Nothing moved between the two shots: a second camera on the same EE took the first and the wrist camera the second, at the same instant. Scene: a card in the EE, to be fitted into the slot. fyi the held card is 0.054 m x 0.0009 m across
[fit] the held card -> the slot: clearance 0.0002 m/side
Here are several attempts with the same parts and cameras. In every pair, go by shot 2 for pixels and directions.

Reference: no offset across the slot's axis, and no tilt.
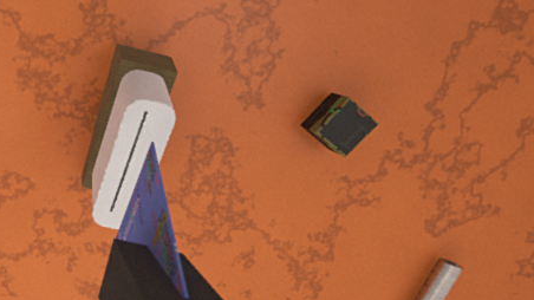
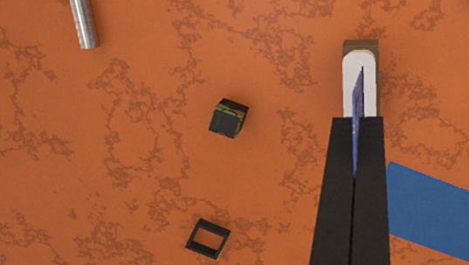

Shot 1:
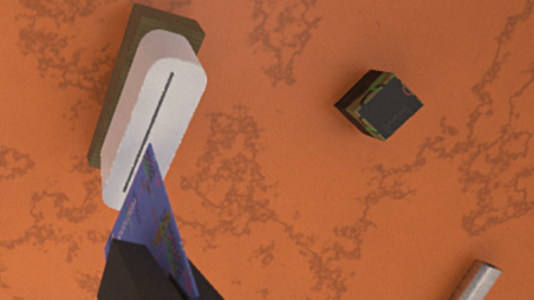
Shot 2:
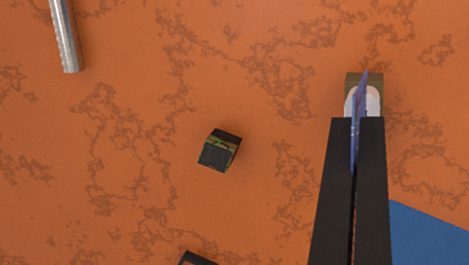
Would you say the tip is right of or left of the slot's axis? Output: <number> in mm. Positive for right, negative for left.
0
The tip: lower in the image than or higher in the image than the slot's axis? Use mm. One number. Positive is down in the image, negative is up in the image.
-26
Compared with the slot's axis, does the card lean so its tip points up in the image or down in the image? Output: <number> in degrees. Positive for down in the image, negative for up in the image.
-1.2
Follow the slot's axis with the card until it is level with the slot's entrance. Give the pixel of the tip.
[365, 110]
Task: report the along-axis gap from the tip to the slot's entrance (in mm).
6
